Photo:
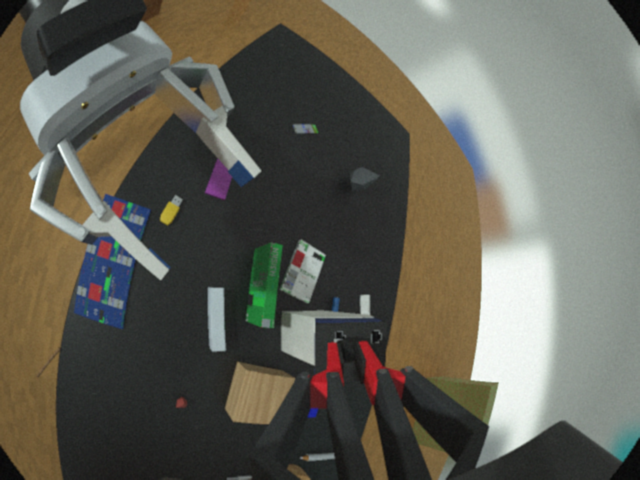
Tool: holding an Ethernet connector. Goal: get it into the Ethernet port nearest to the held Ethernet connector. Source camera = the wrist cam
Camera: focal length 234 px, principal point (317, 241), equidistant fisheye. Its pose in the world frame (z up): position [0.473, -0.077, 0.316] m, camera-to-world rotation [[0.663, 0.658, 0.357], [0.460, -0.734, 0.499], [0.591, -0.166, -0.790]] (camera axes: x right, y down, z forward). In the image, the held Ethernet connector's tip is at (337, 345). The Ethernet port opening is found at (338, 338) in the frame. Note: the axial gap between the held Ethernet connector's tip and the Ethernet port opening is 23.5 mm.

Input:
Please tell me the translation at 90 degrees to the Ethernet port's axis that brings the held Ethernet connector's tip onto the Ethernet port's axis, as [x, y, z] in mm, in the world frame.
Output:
[1.0, 3.0, 1.8]
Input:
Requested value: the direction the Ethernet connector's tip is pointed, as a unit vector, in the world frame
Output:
[0.42, 0.23, -0.88]
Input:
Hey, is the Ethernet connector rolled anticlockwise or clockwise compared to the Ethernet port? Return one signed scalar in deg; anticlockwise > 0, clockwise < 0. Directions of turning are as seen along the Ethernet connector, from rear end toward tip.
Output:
+1
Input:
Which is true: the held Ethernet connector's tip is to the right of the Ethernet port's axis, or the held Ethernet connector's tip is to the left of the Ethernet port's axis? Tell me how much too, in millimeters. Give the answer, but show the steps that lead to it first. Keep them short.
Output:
Tip at (337, 345), Ethernet port at (338, 338)
Gap along the axis ≈ 23.5 mm
Pushed straight in, it lands at (335, 340)
Its miss has a component of 3.3 px to the left
Scale that way ≈ 1.05 px/mm
Offset = 3.3 / 1.05 = 3.1 mm
So: 3.1 mm left
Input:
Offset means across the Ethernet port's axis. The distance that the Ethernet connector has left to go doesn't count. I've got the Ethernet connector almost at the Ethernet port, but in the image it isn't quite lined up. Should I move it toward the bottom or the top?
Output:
top
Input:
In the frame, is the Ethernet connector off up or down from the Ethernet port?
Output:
down
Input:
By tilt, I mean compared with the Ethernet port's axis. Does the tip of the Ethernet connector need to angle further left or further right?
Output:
Further right
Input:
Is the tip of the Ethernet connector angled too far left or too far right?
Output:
Too far left
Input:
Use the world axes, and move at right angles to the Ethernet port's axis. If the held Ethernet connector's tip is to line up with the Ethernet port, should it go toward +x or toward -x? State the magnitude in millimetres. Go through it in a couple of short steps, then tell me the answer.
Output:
Move to the right ≈ 3.1 mm, along [0.66, 0.46, 0.59]
Move toward the bottom of the picture ≈ -1.9 mm, along [0.57, -0.82, 0.01]
x: 3.1 × 0.66 + -1.9 × 0.57 = 1.0 mm
So: 1.0 mm +x
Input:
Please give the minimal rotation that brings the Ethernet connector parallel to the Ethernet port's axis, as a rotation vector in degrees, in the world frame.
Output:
[6, -5, 1]
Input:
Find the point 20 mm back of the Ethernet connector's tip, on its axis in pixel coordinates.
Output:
(343, 349)
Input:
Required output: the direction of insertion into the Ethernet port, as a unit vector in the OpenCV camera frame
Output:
[0.00, 0.22, 0.98]
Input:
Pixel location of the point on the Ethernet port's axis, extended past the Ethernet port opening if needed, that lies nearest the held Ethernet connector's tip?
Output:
(341, 343)
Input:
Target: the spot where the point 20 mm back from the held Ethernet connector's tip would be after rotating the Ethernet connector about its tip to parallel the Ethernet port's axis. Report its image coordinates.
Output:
(340, 351)
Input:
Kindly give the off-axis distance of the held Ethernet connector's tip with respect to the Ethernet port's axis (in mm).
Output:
3.7
